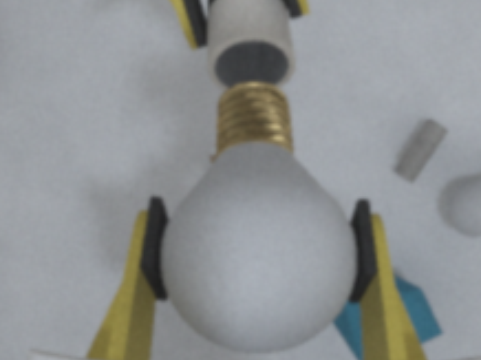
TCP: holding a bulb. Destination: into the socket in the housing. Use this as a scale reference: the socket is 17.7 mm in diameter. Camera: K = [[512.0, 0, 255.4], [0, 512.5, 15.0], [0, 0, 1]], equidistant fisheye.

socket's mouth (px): (251, 67)
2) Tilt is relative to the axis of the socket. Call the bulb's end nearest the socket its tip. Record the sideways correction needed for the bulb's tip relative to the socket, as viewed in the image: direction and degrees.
Left, 2°
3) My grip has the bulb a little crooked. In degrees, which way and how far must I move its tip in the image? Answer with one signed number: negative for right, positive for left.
2°
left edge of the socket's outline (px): (214, 70)
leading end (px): (253, 104)
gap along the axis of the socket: 8 mm
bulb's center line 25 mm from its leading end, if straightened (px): (261, 198)
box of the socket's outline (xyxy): [214, 40, 288, 92]
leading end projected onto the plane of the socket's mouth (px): (251, 78)
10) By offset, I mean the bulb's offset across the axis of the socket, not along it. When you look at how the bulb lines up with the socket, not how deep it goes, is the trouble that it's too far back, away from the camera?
Yes
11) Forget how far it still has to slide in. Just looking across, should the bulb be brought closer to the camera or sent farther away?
closer
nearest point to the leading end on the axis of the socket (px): (253, 93)
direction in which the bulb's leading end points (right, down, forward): [-0.03, -0.65, 0.76]
